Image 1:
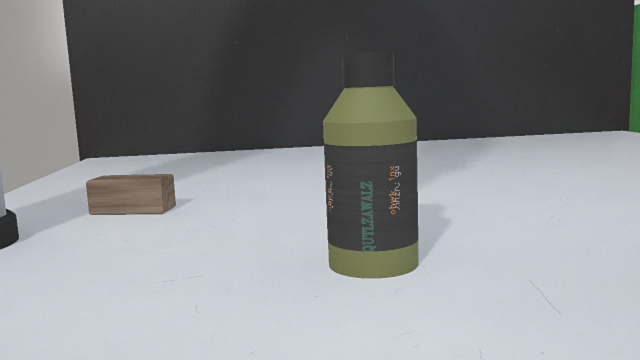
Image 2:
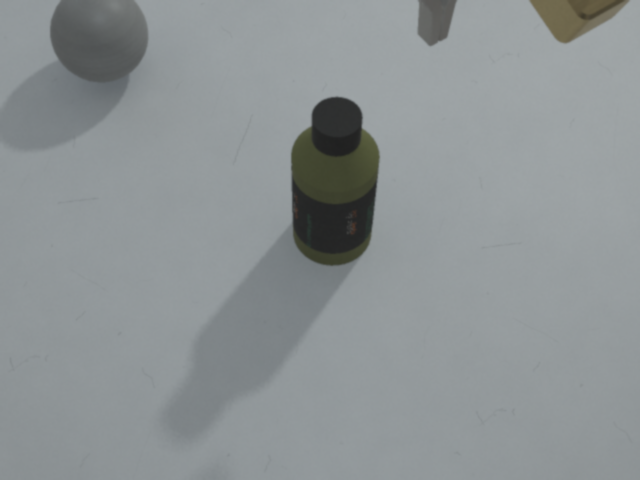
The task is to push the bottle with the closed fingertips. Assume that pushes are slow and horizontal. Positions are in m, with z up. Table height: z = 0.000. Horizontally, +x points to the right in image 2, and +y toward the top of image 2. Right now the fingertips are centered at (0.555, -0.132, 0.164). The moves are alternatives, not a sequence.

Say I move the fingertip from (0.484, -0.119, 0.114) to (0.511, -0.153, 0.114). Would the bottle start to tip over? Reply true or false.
true

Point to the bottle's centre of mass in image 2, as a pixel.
(334, 187)

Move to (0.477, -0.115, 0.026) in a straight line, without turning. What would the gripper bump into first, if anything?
The bottle

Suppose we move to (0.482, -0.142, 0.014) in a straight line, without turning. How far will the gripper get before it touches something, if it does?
About 0.067 m

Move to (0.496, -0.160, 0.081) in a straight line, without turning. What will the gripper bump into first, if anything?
The bottle
